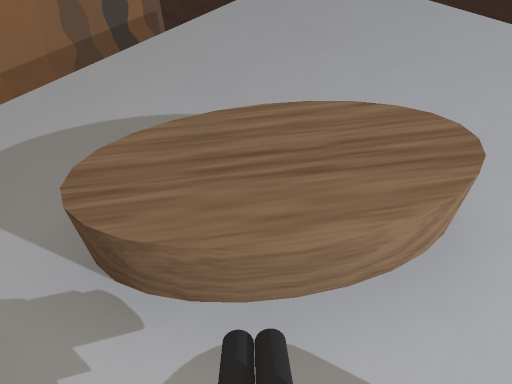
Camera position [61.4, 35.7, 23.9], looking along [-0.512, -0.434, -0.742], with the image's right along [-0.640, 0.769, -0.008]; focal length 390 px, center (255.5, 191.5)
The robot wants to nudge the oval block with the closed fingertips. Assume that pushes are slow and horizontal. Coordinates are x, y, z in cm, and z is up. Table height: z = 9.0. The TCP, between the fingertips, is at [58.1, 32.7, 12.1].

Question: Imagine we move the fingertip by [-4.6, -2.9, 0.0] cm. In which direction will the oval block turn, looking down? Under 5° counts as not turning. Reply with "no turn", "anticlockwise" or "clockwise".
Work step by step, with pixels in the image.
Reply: The push goes from [254, 346] to [273, 209].
In the image, it goes mostly up.
The center of mass is at [279, 193]. Projected to the push's height, it's at [280, 176].
The push's line passes through the center of mass.
Pushing up, through the center of mass, slides it with almost no turn.
Answer: no turn
